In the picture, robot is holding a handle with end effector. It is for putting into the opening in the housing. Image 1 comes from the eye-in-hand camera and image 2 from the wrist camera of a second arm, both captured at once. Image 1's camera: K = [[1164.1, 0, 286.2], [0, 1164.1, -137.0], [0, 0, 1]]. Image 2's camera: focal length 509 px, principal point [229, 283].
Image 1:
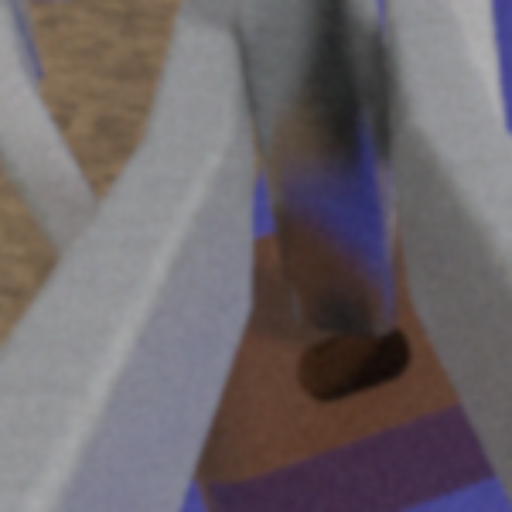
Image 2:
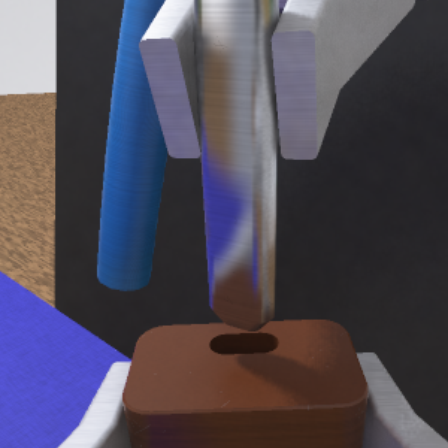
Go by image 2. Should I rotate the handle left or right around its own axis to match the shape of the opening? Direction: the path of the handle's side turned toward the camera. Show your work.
Across its leading end, its midline runs from [224, 317] to [260, 328]
Matched to the opening, that would run from [222, 323] to [262, 322]
So it's rolled about 29° left
=> right
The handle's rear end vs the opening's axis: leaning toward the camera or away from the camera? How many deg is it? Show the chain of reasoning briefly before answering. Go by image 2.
If it were straight, the handle would be seen about 57° from end-on
It's seen about 54° from end-on
Its rear end leans 57 - 54 = 3° toward the camera, so its leading end points away from the camera
=> toward, 3°
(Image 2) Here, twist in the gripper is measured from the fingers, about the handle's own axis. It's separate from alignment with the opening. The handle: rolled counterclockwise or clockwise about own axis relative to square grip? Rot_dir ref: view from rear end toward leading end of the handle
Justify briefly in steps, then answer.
Across its leading end, its midline runs from [224, 317] to [260, 328]
Square in the fingers, that would run from [222, 320] to [262, 325]
So it's rolled about 13° clockwise
=> clockwise
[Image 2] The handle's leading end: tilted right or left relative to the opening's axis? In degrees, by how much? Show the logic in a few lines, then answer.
Leading end at [242, 323]
50 mm back along its center line: [237, 103]
If it were straight, that would be at [233, 101]
The difference has a component of 4.1 px right
At about 5.34 px/mm, that's 4.1 / 5.34 = 0.8 mm
Its rear end leans asin(0.8 / 50) = 1° that way, so its leading end points left
=> left, 1°
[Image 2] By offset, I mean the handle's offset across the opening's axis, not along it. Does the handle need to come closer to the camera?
No.
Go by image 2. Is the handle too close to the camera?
Yes.
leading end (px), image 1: [346, 318]
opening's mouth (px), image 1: [354, 361]
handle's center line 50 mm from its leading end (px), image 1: [319, 108]
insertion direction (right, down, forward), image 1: [0.07, 0.71, 0.70]
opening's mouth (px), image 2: [244, 343]
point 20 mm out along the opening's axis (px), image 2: [241, 271]
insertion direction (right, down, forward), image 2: [0.05, 0.88, 0.48]
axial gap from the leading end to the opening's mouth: 7.9 mm
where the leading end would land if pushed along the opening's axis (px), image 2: [243, 350]
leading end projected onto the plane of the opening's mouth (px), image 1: [348, 342]
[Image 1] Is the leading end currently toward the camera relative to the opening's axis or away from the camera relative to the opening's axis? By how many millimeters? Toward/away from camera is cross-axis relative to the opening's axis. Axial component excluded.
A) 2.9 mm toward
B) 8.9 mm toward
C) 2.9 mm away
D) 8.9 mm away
C
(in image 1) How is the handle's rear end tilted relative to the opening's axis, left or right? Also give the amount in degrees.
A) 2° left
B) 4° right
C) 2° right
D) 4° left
A
